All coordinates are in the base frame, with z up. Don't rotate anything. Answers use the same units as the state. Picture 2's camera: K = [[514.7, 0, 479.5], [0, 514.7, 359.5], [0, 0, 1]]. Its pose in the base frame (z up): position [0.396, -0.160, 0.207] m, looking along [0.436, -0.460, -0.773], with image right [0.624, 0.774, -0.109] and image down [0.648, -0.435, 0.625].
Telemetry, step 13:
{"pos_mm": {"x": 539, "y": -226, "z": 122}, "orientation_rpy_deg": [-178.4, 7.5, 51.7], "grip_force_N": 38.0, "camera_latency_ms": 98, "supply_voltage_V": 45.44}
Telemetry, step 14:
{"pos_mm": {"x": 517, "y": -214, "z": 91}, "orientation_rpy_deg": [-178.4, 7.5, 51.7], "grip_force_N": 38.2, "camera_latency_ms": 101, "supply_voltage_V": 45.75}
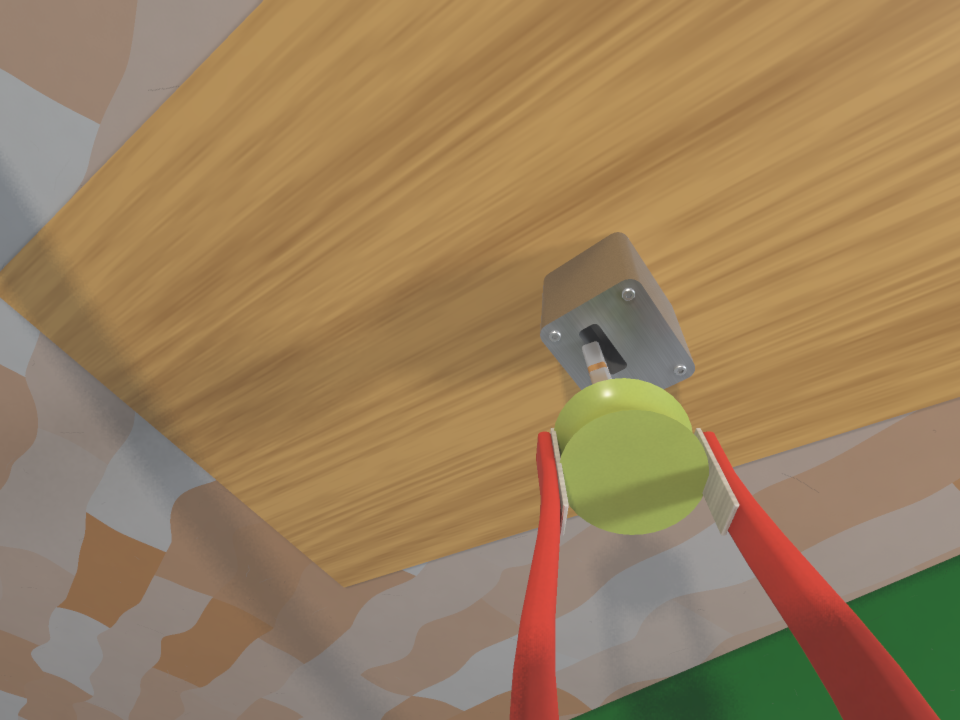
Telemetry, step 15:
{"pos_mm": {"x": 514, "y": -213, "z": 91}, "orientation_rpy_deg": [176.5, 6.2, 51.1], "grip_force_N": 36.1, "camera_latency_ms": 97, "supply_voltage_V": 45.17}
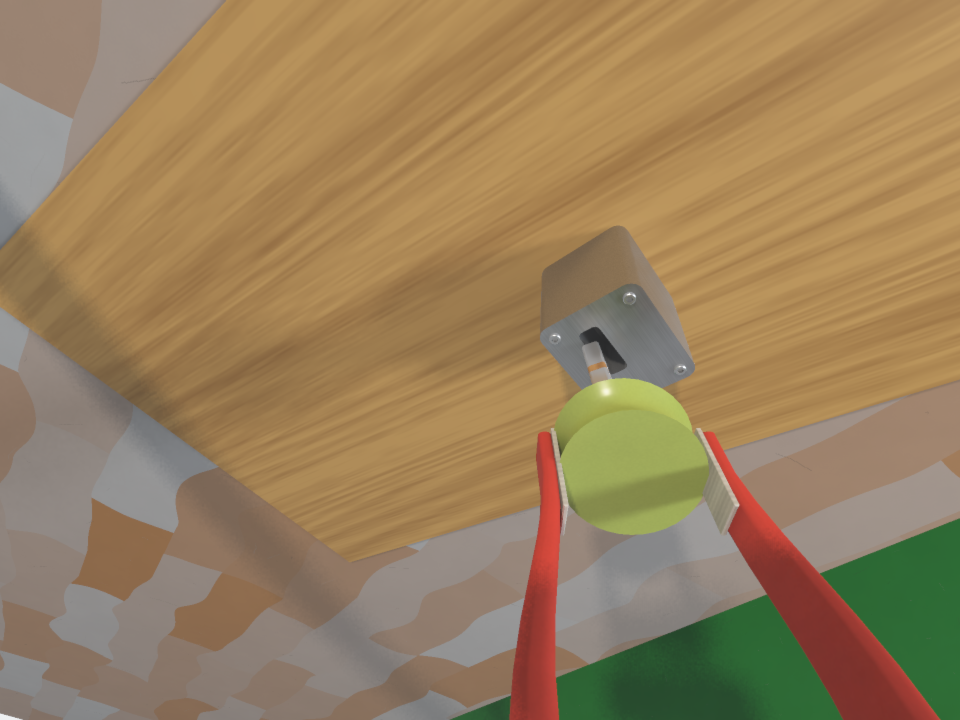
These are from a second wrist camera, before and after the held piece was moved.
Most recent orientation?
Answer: [176.5, 6.2, 51.1]
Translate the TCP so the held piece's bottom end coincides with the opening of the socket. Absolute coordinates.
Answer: {"x": 510, "y": -208, "z": 90}
